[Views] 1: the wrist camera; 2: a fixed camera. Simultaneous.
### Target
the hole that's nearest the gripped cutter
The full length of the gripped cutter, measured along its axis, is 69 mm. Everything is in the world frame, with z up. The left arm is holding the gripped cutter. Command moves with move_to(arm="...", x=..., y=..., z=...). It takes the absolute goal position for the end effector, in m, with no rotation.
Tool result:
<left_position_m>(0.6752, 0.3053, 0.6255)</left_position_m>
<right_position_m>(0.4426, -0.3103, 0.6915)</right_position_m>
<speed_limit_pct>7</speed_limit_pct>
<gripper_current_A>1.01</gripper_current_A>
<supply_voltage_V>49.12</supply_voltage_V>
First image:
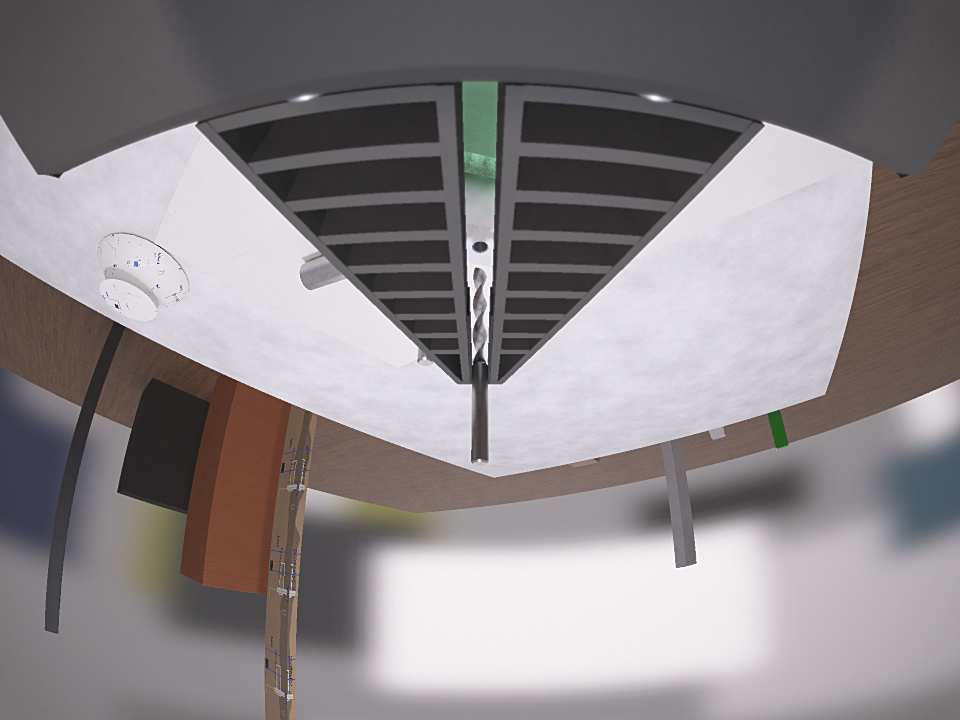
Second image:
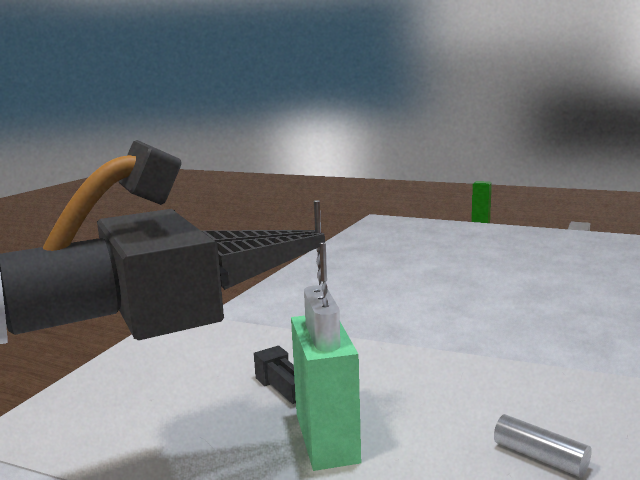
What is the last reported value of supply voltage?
49.12 V
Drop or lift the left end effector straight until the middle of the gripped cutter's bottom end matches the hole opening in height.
move_to(arm="left", x=0.6752, y=0.3053, z=0.6135)
